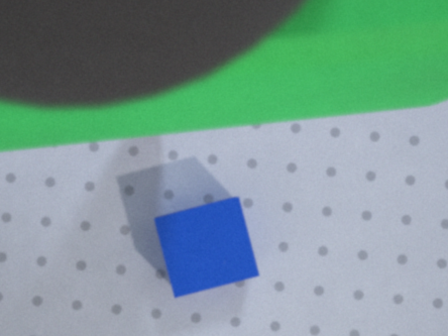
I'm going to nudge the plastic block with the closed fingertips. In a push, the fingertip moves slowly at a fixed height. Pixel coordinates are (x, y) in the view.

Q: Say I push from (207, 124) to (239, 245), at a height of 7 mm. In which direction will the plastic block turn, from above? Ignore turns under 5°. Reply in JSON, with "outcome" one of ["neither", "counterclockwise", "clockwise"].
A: {"outcome": "clockwise"}
